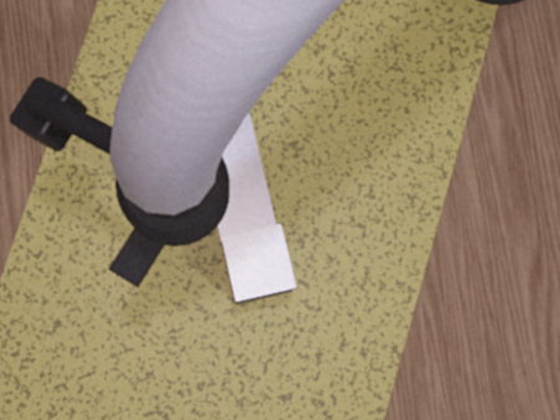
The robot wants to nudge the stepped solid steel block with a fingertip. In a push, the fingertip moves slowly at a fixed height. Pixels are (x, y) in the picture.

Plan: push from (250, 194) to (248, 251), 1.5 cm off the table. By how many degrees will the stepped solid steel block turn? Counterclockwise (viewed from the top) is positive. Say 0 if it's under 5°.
0

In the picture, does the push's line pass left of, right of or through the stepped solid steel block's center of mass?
Through it

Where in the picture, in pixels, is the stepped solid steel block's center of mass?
(249, 235)

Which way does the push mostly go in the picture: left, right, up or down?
down
